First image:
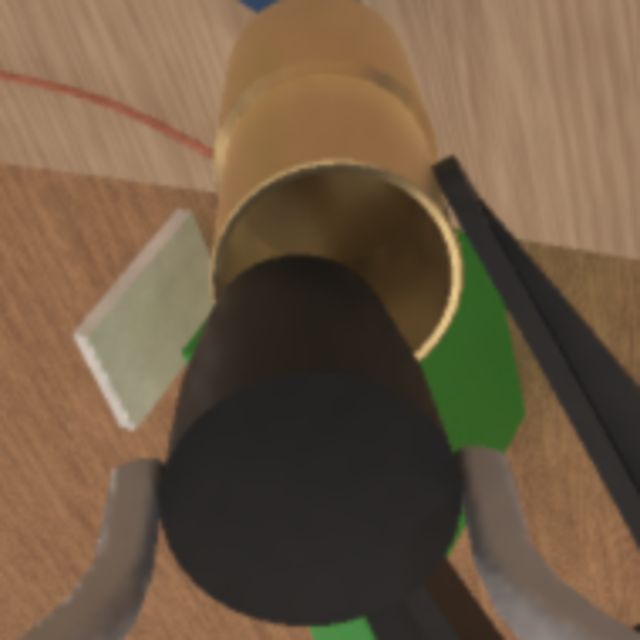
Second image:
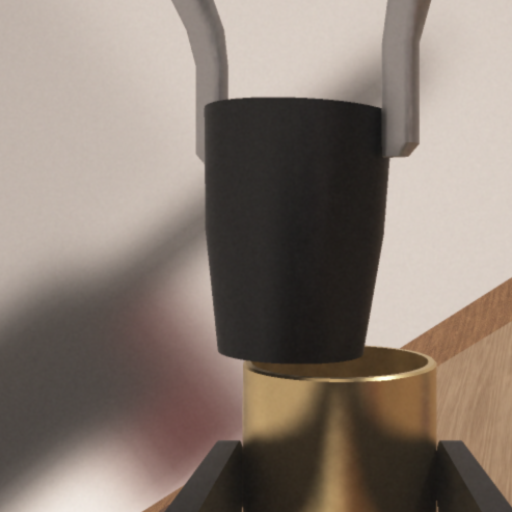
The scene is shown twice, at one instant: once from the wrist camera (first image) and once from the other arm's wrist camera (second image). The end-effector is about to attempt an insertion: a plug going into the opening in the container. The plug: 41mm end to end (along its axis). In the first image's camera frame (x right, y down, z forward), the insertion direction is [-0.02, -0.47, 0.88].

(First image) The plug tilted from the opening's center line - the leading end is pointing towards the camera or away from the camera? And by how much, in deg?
1° away
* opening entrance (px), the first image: (337, 281)
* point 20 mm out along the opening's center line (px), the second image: (340, 245)
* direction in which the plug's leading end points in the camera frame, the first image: [-0.04, -0.45, 0.89]
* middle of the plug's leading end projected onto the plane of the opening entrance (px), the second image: (290, 363)
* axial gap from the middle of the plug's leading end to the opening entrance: 2.1 mm
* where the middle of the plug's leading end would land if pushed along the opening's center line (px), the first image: (297, 332)
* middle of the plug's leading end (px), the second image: (290, 351)
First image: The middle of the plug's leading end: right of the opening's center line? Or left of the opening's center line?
left
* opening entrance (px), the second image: (339, 359)
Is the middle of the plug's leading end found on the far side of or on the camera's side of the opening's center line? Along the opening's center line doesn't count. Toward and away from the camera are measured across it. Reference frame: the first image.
far side
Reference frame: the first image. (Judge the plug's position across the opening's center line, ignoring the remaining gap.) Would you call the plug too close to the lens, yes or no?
No
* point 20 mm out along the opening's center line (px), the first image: (343, 352)
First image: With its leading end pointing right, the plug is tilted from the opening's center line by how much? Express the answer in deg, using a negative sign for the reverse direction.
-1
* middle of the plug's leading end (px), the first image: (297, 339)
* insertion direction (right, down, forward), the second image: [0.00, 1.00, -0.01]
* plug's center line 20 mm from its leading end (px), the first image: (303, 413)
